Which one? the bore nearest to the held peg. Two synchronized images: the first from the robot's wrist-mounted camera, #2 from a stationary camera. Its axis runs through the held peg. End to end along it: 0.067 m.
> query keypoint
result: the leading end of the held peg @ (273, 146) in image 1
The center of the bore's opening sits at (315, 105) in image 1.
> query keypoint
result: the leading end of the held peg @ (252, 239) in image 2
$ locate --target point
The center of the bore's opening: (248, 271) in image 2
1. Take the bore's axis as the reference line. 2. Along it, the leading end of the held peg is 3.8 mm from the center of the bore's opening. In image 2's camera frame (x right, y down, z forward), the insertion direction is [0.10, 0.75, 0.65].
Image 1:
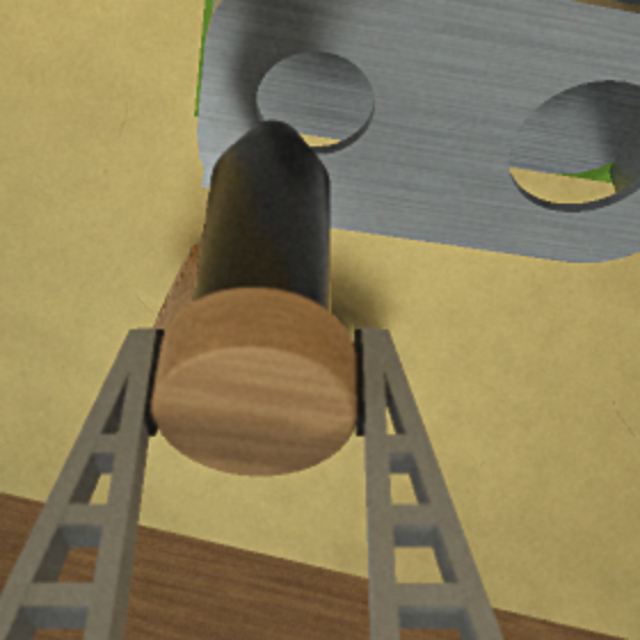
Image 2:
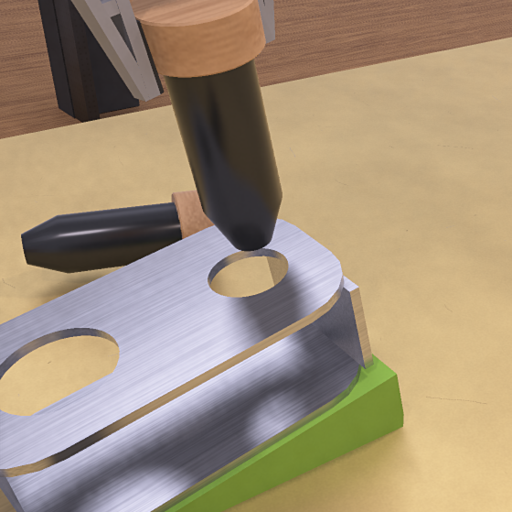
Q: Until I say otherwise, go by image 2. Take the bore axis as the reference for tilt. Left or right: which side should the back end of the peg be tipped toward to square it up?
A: Left

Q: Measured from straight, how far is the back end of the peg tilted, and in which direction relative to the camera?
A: 2.2°, toward the camera

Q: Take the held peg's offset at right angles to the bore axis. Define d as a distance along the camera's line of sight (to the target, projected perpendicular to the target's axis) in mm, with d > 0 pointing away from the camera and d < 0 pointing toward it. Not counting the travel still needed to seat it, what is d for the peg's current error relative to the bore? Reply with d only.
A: 9.5

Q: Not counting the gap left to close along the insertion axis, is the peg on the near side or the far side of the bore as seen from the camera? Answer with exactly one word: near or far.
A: far
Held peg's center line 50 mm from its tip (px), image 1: (260, 333)
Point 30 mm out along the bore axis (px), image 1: (314, 211)
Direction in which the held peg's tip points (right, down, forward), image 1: [0.01, -0.76, 0.65]
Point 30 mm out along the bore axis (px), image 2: (219, 176)
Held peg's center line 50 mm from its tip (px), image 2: (209, 69)
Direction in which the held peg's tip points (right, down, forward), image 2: [0.06, 0.74, 0.67]
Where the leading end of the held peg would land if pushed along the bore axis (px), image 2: (255, 250)
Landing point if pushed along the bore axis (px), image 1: (274, 134)

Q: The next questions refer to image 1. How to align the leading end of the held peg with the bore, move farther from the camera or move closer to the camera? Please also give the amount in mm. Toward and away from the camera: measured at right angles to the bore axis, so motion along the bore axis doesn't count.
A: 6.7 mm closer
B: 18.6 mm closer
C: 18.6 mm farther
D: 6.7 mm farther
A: A
